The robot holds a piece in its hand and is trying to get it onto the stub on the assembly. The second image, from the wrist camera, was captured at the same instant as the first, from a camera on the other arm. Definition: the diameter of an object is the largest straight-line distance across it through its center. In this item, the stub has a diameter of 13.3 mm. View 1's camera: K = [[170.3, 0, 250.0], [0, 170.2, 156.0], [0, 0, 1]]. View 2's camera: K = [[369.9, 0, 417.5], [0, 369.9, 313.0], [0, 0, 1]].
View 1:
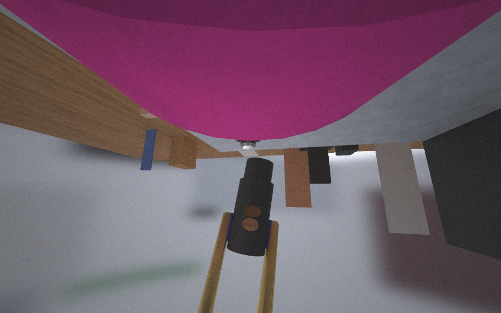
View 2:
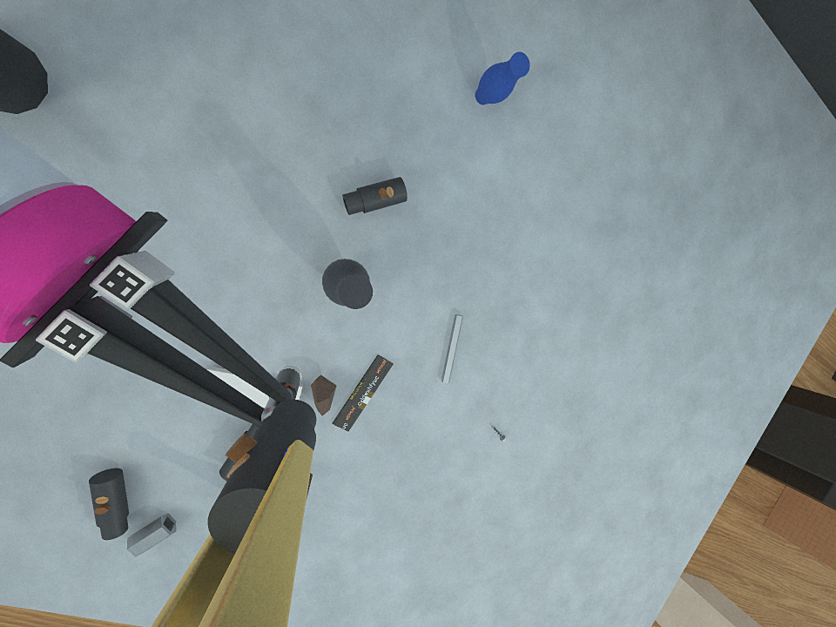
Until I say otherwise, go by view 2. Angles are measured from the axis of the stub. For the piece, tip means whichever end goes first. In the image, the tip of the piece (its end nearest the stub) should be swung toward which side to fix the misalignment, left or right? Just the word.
left
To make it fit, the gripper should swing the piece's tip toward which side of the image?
Left
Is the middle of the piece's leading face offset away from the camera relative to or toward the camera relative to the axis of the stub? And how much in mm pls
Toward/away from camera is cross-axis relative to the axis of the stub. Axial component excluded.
Toward, 6.8 mm
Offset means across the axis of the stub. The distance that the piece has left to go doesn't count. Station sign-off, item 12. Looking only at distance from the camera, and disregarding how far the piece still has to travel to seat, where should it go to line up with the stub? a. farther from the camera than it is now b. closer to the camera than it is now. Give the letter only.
a
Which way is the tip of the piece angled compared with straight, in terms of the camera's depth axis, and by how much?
Toward the camera, 8.4°
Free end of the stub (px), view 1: [248, 147]
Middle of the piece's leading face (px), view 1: [260, 162]
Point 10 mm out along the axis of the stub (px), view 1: [247, 159]
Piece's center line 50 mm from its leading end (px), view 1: [249, 224]
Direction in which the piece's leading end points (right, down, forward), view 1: [0.17, -0.93, 0.31]
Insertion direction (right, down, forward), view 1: [0.01, -0.95, 0.31]
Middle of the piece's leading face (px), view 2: [293, 419]
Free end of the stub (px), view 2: [273, 419]
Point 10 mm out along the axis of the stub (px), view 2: [270, 427]
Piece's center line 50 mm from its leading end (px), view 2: [266, 486]
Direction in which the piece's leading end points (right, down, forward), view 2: [-0.11, -0.24, 0.96]
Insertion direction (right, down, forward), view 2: [-0.23, -0.13, 0.97]
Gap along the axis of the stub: 10.6 mm
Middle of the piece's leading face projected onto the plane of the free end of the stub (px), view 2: [295, 411]
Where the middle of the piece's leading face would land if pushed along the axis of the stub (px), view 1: [260, 150]
